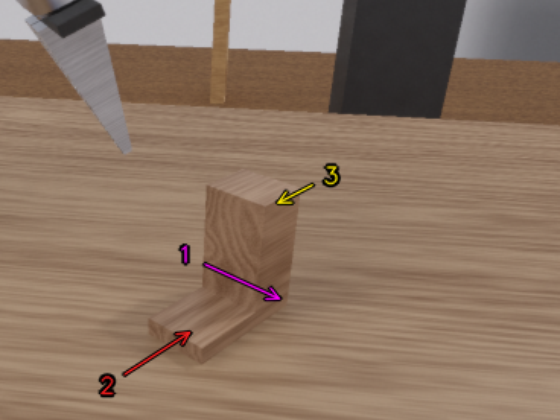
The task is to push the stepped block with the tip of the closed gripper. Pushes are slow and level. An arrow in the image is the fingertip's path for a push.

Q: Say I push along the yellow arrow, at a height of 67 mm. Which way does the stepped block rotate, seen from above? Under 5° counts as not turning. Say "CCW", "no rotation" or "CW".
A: CW
